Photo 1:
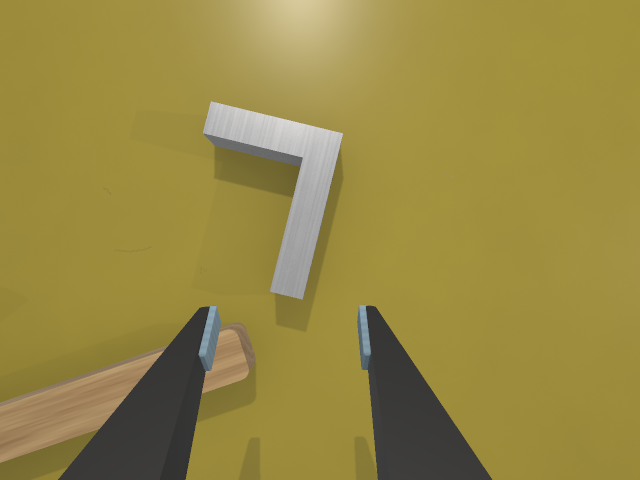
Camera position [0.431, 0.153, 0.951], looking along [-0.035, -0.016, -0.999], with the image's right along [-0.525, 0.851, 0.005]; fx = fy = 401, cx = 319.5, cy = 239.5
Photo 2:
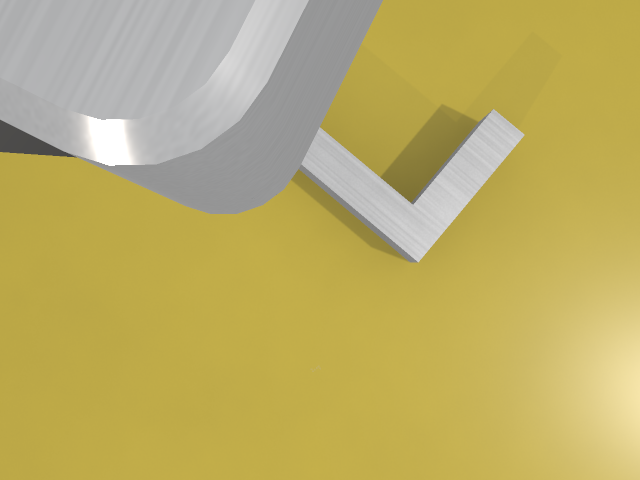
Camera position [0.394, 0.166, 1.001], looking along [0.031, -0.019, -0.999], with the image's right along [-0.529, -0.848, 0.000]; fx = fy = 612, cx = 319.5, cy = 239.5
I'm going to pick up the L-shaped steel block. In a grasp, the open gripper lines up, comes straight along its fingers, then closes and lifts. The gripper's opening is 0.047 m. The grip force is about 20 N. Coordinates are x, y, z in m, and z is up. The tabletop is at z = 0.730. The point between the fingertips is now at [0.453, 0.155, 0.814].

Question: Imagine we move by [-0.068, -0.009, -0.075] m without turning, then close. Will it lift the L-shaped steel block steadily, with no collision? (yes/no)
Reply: no

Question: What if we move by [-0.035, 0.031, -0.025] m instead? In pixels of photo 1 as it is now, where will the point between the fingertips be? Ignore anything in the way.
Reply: [404, 271]

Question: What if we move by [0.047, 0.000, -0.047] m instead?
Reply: [241, 387]

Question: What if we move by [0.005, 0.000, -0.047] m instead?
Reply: [290, 306]

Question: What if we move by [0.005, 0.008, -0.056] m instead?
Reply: [305, 314]
